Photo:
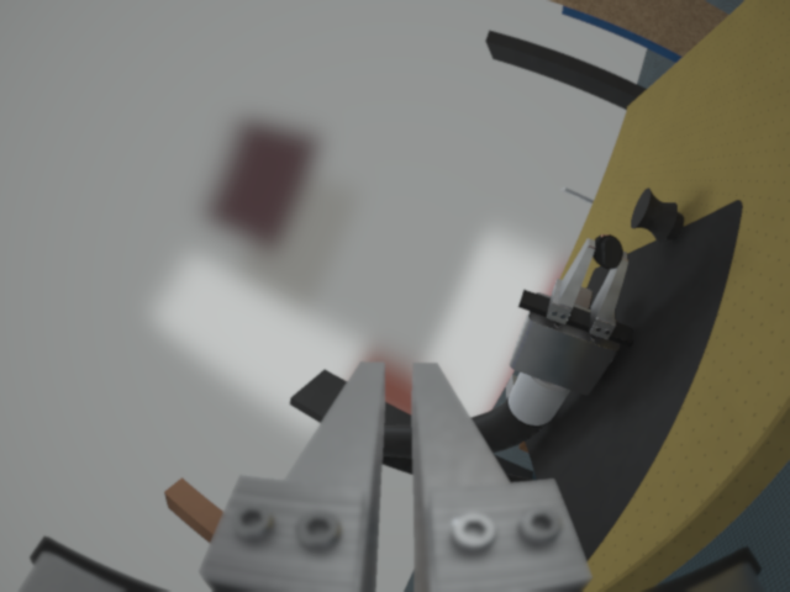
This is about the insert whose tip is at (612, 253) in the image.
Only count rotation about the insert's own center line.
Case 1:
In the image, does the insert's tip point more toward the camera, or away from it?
Toward
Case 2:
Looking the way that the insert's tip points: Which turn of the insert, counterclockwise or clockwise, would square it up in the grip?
Counterclockwise
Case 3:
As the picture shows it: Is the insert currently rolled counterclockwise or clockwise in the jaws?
Counterclockwise
